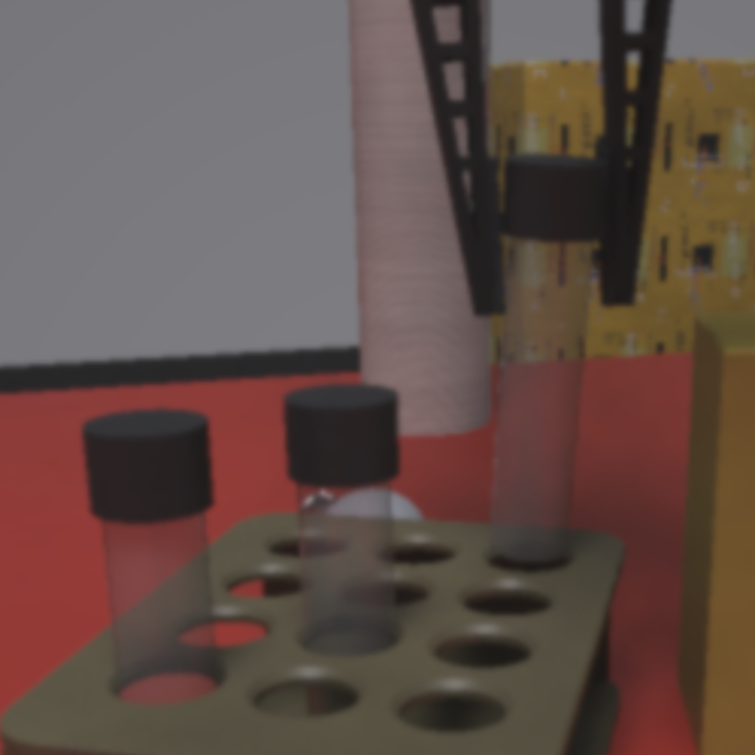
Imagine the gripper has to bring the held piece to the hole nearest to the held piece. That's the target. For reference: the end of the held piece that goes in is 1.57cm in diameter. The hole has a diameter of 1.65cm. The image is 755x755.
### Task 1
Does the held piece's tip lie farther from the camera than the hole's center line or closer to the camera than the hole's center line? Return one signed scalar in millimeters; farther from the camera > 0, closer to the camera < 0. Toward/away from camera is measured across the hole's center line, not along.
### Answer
-1.0
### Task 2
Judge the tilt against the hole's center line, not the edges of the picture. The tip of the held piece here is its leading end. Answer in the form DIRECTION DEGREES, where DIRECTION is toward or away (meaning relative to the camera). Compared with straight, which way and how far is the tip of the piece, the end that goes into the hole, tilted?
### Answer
away 4
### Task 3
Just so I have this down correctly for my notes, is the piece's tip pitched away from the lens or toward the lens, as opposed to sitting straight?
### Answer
Away
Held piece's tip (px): (528, 550)
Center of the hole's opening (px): (528, 556)
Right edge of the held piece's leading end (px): (563, 552)
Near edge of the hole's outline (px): (528, 570)
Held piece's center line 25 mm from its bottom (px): (537, 432)
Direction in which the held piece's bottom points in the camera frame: [-0.04, 0.92, 0.38]
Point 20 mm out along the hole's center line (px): (529, 461)
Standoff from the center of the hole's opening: 1.6 mm
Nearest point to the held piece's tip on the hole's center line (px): (528, 548)
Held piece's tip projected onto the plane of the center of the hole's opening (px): (528, 558)
